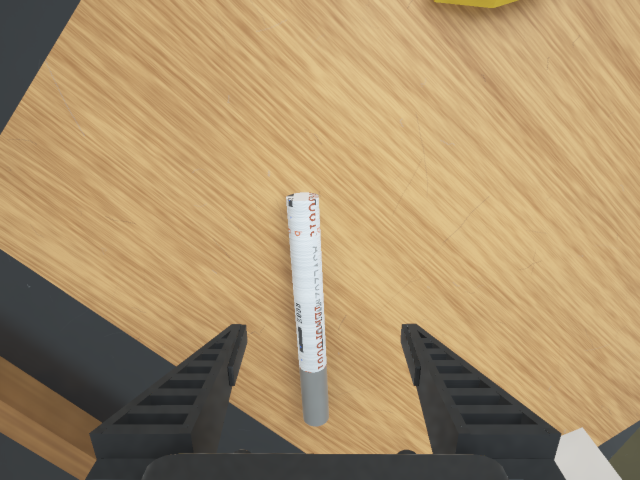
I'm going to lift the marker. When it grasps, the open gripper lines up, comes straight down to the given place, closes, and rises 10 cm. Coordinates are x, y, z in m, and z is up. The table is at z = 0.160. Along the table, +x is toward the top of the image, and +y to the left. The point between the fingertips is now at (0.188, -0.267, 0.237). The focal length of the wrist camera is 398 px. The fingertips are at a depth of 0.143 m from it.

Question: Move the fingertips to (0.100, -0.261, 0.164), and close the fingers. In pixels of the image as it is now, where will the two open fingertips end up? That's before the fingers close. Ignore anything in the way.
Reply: (268, 385) and (359, 385)

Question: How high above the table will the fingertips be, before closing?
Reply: 0.004 m

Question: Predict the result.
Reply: It's held firmly, and lifts cleanly.

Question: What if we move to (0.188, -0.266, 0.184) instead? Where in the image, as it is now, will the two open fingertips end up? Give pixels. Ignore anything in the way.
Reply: (263, 268) and (377, 268)

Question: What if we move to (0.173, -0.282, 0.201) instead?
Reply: (297, 314) and (417, 313)
